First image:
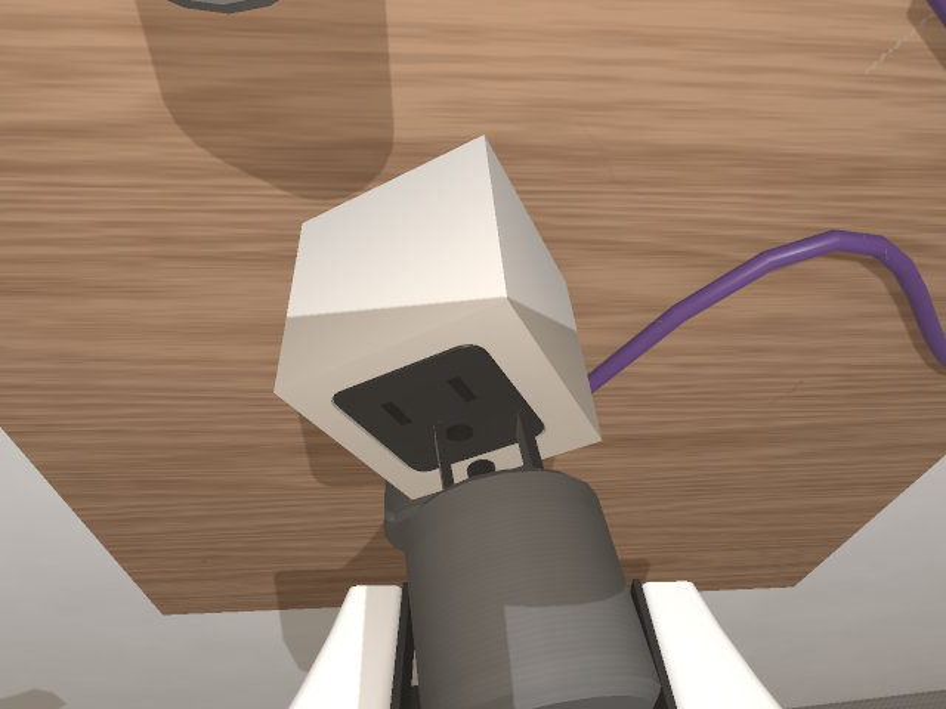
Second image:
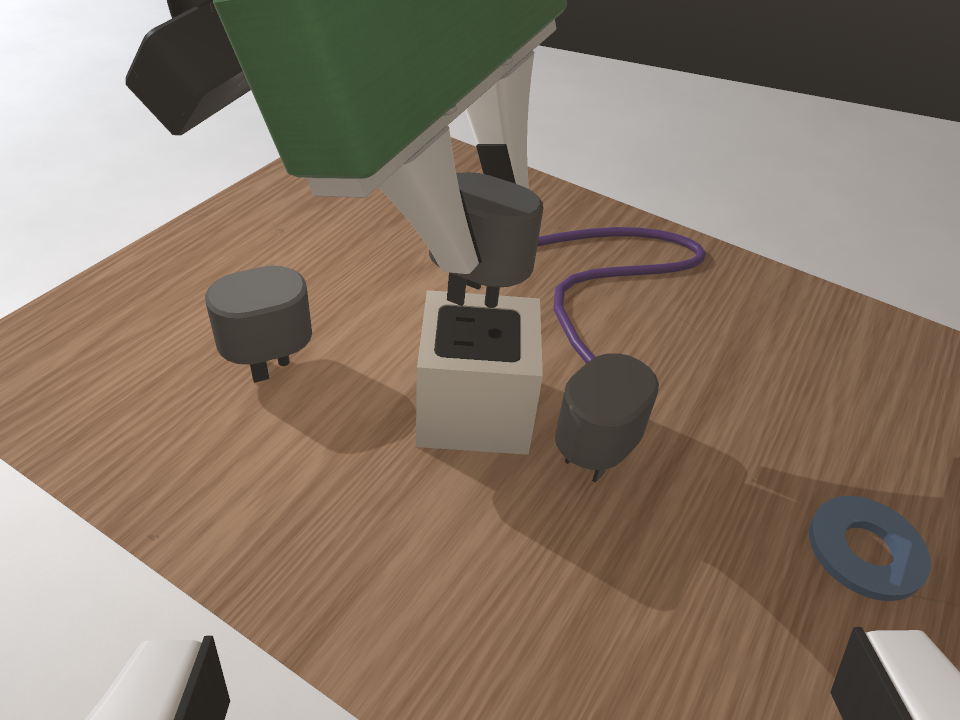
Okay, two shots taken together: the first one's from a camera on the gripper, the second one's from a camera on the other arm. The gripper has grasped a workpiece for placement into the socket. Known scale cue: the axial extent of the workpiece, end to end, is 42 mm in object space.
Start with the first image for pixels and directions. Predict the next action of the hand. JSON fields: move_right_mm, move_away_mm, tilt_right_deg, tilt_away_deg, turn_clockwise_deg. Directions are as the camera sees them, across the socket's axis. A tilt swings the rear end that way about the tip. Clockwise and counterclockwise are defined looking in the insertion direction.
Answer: {"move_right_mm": -5.8, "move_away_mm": 4.7, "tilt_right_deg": -6, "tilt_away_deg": 1, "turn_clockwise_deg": -27}
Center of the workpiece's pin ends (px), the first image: [480, 445]
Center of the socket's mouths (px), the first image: [443, 417]
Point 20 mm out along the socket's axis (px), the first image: [448, 524]
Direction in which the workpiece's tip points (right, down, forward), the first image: [-0.17, -0.73, 0.66]
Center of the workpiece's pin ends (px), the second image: [476, 299]
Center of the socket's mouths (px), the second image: [478, 332]
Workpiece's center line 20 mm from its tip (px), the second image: [481, 251]
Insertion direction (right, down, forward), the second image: [-0.07, 0.71, 0.70]
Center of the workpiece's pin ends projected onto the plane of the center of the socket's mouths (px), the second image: [474, 318]
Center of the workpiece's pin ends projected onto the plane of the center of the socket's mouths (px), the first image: [476, 398]
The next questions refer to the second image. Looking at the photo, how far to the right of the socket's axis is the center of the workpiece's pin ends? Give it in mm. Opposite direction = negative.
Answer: -2
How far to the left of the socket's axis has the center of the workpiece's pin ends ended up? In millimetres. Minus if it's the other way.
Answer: 2
